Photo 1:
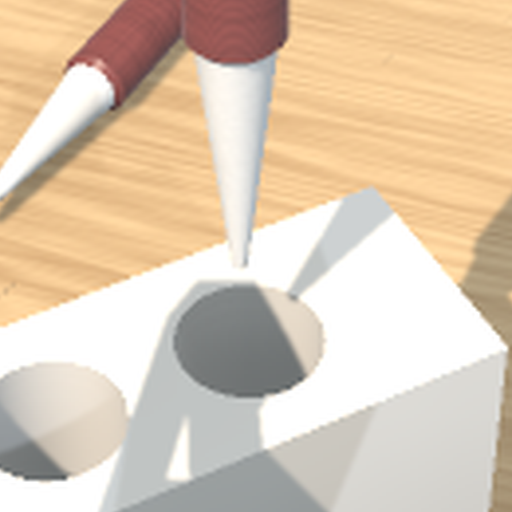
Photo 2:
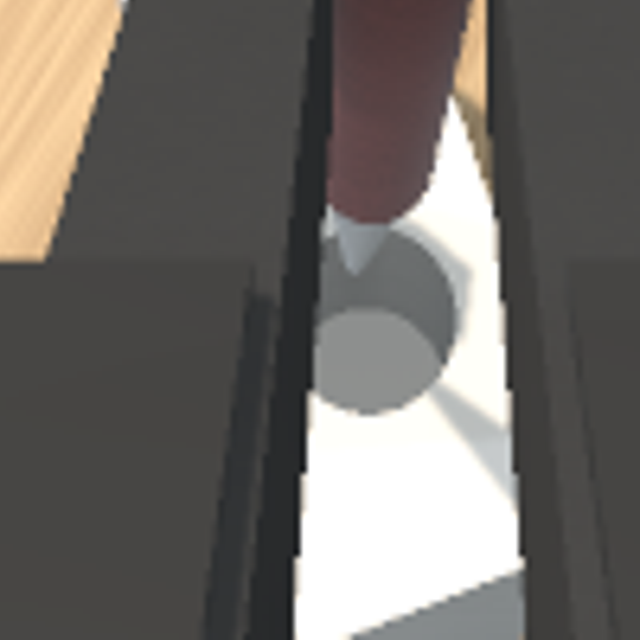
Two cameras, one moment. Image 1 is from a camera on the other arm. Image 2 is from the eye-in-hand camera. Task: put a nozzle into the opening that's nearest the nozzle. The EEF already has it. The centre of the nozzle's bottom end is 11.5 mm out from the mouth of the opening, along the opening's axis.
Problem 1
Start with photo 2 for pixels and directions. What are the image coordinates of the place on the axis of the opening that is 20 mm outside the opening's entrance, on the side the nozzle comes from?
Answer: (372, 247)
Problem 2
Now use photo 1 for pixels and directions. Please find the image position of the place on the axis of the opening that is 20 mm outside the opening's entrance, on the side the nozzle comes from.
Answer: (248, 184)
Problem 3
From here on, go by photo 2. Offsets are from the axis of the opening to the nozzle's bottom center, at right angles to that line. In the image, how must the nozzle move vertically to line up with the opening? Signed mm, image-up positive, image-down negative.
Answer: -1.0 mm
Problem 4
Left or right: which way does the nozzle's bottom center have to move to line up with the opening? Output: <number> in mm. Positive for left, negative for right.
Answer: -1.3
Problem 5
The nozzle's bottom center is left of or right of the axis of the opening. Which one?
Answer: left
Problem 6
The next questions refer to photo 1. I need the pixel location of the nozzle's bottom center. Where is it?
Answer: (239, 264)
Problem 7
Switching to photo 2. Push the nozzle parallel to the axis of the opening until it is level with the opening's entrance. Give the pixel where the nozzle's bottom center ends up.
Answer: (353, 305)
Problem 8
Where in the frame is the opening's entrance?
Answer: (369, 318)
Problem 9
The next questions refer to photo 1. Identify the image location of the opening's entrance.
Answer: (249, 339)
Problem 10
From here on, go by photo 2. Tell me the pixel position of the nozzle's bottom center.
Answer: (354, 264)
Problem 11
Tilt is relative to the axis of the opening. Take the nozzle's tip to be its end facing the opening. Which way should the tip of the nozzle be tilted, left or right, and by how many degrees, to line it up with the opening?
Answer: Right, 2 degrees
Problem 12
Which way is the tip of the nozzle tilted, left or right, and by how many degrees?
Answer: Left, 2 degrees
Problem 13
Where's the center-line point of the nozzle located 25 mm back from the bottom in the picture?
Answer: (371, 163)
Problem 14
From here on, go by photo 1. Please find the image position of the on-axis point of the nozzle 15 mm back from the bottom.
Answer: (237, 135)
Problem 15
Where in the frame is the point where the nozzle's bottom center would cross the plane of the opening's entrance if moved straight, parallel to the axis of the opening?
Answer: (240, 351)
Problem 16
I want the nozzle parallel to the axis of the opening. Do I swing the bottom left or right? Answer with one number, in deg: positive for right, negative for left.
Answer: 0
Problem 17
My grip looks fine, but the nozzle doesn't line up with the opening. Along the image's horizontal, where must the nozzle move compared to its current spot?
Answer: To the right of it.
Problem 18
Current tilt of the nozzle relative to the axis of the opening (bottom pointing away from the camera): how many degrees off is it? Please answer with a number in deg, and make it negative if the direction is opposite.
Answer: -2
